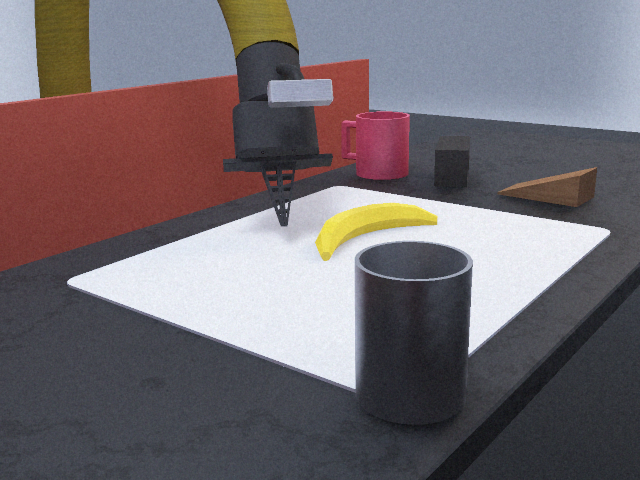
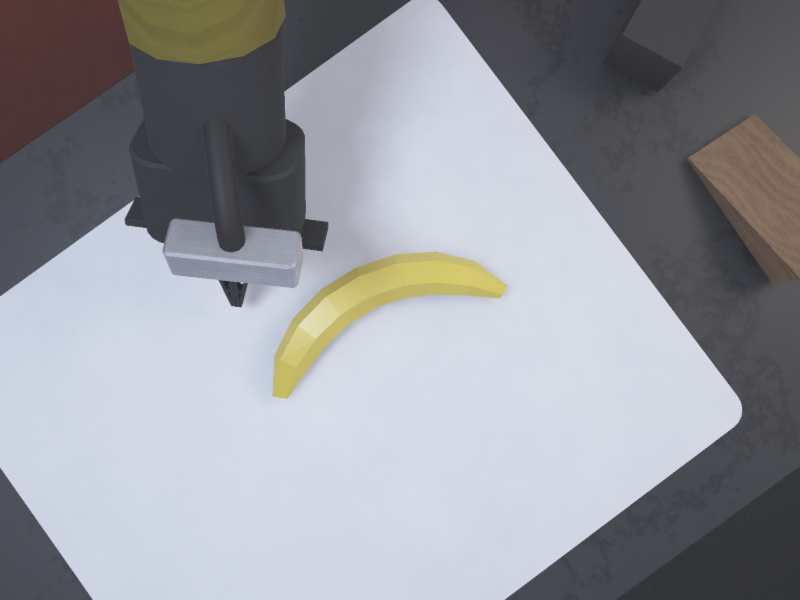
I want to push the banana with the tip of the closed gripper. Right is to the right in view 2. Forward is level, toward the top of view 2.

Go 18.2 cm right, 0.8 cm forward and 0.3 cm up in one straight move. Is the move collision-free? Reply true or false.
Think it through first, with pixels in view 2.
Path of the gripper's tip: [237, 304] to [500, 291]
Height above the table: 2.1 cm to 2.5 cm
After 5.2 cm, a finger hits the banana at [316, 303].
Answer: false
